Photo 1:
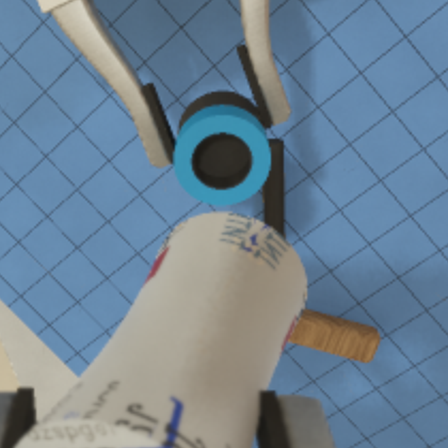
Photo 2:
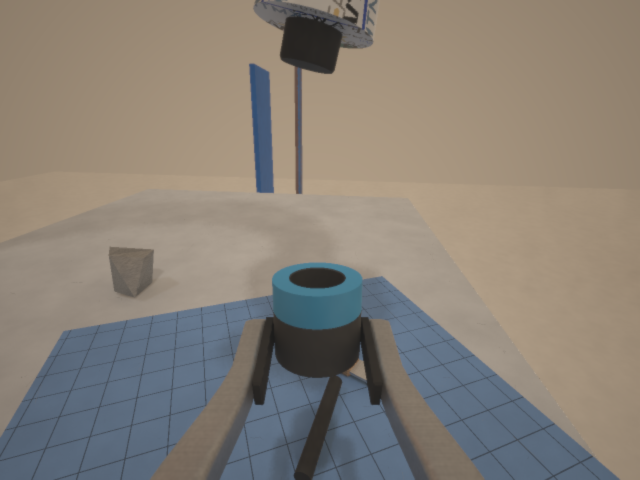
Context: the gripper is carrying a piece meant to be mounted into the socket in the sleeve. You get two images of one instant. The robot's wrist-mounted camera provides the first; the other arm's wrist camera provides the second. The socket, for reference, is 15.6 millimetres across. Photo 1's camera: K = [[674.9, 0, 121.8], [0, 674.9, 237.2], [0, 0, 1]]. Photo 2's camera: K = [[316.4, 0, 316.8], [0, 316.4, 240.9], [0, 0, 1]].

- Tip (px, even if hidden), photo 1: [238, 261]
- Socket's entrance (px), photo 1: [221, 161]
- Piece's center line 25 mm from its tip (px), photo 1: [204, 332]
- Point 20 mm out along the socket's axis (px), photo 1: [222, 191]
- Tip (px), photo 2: [306, 66]
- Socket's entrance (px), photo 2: [317, 277]
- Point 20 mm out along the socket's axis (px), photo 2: [317, 207]
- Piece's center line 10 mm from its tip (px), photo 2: [316, 19]
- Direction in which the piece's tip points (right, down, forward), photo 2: [-0.23, 0.91, 0.35]
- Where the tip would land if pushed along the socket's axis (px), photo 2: [308, 275]
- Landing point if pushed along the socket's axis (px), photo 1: [232, 161]
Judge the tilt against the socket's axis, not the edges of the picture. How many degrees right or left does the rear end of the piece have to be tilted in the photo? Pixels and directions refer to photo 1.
14° right.
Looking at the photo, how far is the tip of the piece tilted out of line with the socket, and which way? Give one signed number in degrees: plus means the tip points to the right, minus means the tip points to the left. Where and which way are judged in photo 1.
14°
